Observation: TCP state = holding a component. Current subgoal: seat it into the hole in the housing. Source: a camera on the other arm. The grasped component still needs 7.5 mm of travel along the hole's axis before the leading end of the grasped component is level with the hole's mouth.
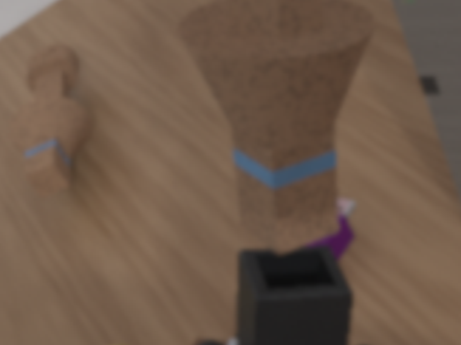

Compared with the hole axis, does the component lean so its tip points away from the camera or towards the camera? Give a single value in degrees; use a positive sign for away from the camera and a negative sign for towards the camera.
+2
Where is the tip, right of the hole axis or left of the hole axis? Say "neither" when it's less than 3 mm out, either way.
neither
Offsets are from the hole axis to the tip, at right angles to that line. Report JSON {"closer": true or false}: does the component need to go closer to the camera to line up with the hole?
{"closer": false}
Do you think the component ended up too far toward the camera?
Yes
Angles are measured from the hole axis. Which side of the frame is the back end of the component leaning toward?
Left
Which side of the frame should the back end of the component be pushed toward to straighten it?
Right
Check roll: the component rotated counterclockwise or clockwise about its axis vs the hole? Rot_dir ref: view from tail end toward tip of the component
counterclockwise
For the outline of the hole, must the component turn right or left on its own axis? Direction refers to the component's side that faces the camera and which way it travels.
left
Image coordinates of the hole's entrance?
[294, 269]
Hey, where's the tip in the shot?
[289, 230]
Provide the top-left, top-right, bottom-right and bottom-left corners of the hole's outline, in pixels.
[254, 254], [319, 250], [336, 285], [267, 289]
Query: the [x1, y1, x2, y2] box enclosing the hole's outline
[254, 250, 336, 289]
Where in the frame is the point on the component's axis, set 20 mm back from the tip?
[280, 94]
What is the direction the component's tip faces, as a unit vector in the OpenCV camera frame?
[0.08, 0.84, 0.54]
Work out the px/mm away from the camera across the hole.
3.5
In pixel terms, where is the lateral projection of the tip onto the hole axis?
[297, 223]
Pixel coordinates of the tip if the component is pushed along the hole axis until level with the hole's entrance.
[286, 276]
